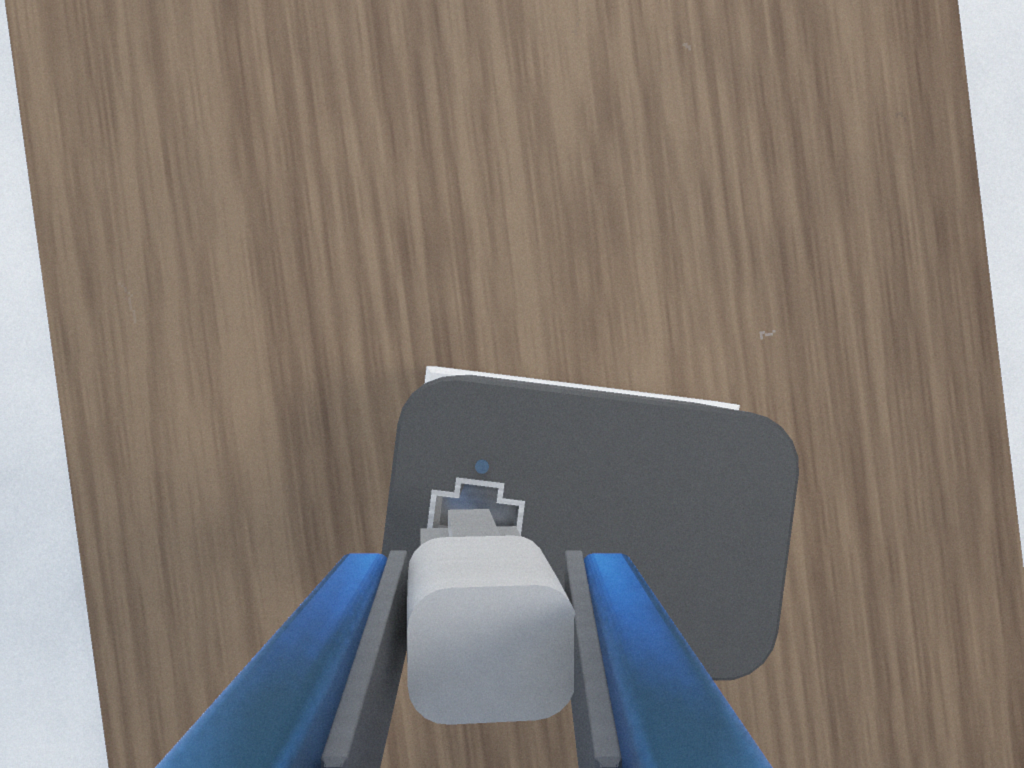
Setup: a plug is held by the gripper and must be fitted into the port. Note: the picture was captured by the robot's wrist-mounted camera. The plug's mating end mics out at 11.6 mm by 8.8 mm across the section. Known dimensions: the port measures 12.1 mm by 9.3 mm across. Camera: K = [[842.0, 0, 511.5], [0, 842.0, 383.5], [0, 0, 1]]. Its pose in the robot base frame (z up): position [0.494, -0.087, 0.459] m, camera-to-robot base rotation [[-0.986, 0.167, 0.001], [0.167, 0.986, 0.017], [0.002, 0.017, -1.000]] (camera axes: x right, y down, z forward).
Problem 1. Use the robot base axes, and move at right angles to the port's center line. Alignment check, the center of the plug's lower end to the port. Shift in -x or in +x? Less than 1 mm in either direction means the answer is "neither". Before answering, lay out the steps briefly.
Move right ≈ 0.0 mm, along [-0.99, 0.17, 0.00]
Move down in the image ≈ 0.1 mm, along [0.17, 0.99, 0.00]
x: 0.0 × -0.99 + 0.1 × 0.17 = 0.0 mm
So: neither
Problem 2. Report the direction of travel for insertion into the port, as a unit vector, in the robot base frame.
[0.00, 0.00, -1.00]
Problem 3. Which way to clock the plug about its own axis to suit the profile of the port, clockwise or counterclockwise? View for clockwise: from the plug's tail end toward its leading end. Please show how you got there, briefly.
Across its leading end, its midline runs from (420, 554) to (515, 552)
Matched to the port, that would run from (420, 549) to (515, 558)
So it's rolled about 7° counterclockwise
So: Clockwise
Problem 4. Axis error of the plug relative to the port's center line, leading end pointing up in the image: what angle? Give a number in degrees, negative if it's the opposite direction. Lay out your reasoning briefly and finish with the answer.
Leading end at (468, 553)
30 mm back along its center line: (490, 642)
If it were straight, that would be at (450, 629)
The difference has a component of 13.6 px down in the image
At about 11.5 px/mm, that's 13.6 / 11.5 = 1.2 mm
Its tail end leans asin(1.2 / 30) = 2° that way, so its leading end points up in the image
So: +2
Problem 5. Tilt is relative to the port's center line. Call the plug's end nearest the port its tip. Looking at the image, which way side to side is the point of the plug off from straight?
Left
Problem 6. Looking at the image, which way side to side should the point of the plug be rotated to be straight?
Right
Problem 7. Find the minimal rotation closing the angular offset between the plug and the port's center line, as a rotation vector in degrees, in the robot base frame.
[3, 6, 0]
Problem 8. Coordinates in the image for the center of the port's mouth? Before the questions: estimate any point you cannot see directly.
(474, 524)
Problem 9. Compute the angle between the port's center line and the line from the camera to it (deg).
11
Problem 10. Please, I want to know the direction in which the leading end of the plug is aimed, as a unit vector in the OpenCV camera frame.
[-0.11, -0.06, 0.99]
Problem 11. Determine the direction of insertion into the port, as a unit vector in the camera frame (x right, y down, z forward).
[0.00, -0.02, 1.00]
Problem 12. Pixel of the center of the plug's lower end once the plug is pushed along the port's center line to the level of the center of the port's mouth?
(475, 523)
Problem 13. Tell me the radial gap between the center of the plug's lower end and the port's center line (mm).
0.1
